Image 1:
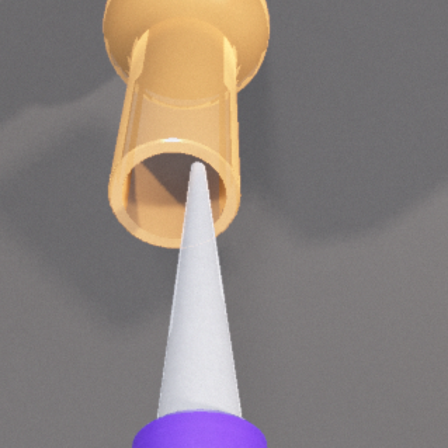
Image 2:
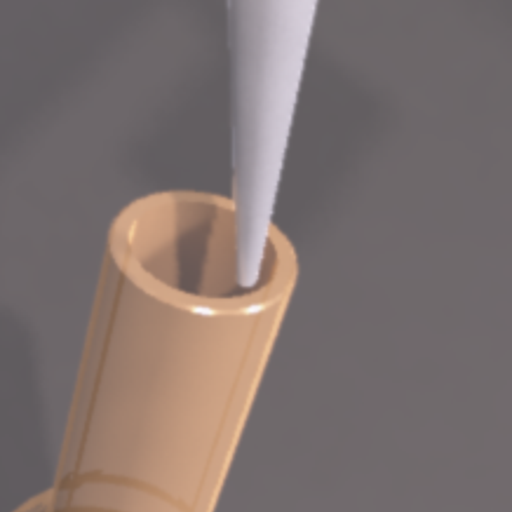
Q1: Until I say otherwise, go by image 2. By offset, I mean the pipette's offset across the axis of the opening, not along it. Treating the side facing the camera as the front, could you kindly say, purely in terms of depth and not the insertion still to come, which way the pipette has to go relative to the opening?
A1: Toward the back
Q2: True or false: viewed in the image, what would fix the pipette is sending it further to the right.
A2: False
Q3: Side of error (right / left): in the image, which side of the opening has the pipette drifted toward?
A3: Right
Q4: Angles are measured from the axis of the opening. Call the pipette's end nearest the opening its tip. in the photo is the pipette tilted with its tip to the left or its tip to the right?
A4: right
